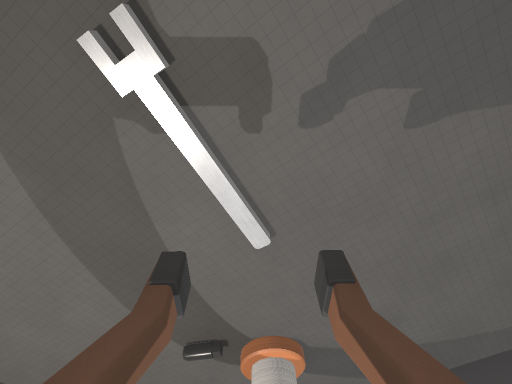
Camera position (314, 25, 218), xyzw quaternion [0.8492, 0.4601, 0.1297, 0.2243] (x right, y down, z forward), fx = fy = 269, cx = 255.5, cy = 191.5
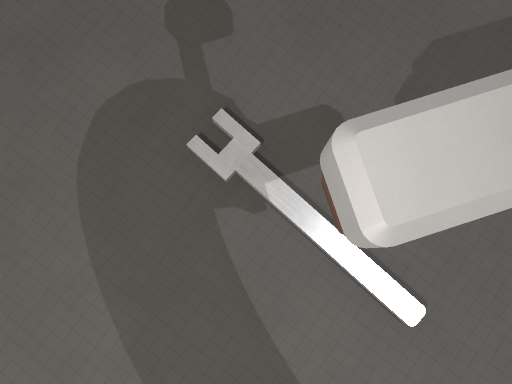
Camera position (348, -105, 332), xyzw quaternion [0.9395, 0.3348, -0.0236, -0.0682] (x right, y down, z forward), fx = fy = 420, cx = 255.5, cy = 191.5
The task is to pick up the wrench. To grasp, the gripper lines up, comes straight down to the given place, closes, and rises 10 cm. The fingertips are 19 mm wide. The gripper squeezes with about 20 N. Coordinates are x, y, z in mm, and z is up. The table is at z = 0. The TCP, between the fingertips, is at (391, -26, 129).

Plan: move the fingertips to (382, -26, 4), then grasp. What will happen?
A finger hits the wrench on the way in.

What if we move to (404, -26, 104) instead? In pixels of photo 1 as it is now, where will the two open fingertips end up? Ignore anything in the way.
(212, 250) and (317, 249)

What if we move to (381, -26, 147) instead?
(162, 289) and (314, 287)
